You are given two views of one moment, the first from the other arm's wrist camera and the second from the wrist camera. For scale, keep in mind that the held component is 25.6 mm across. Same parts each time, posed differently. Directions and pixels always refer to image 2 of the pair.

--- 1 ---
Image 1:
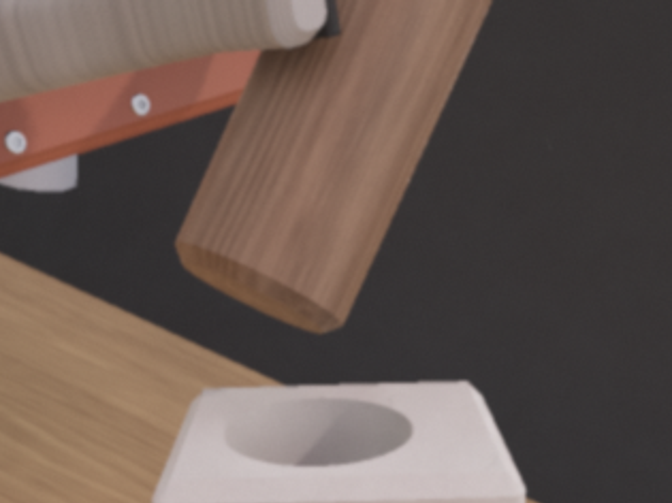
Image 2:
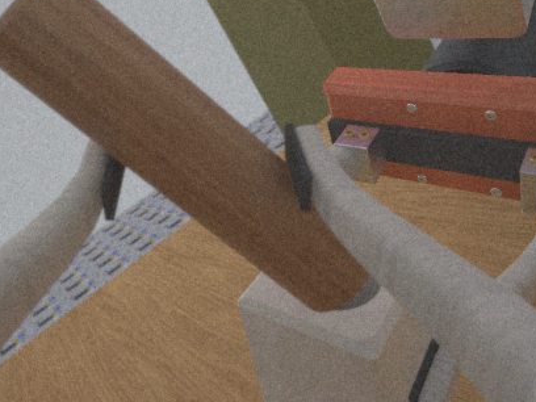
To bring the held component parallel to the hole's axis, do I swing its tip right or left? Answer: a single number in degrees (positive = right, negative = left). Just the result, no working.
-34
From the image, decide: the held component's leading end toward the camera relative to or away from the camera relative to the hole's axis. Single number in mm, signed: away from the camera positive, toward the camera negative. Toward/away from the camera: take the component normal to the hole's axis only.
-14
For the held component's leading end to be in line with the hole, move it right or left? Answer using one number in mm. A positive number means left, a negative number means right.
1
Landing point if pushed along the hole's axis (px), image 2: [348, 314]

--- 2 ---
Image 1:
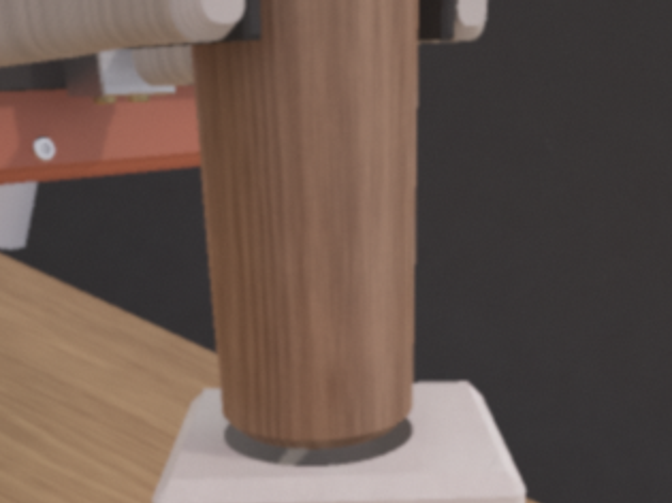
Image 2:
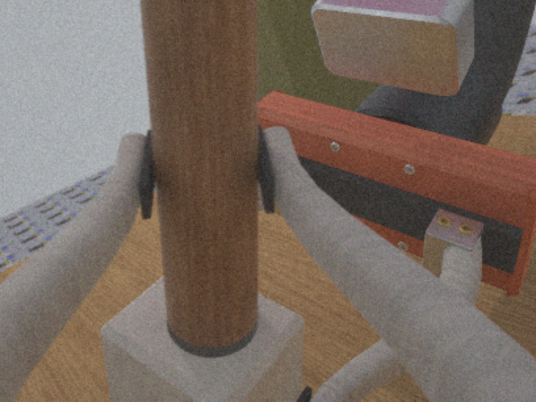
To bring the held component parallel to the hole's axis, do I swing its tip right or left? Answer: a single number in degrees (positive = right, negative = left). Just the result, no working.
0
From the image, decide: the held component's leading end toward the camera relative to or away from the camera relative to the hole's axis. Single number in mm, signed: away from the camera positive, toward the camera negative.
0
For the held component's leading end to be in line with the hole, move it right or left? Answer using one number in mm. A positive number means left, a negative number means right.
0
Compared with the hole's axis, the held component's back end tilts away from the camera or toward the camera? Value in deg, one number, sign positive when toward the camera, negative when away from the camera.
0
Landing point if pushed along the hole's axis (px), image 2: [212, 319]

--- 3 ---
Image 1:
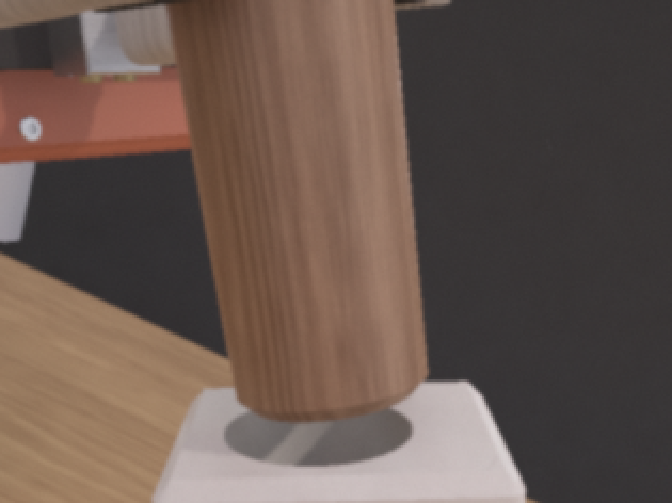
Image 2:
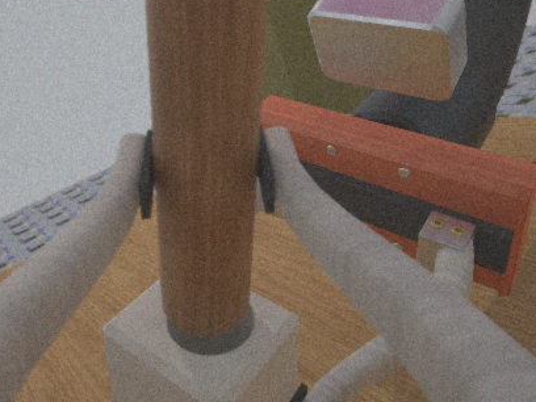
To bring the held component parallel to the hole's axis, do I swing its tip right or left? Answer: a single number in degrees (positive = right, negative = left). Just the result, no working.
2
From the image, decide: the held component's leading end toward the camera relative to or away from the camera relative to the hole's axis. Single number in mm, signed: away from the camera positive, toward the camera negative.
2
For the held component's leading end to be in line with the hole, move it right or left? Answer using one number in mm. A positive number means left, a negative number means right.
-1
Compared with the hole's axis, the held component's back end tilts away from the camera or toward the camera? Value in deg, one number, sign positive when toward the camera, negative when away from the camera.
7
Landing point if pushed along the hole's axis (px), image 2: [205, 314]
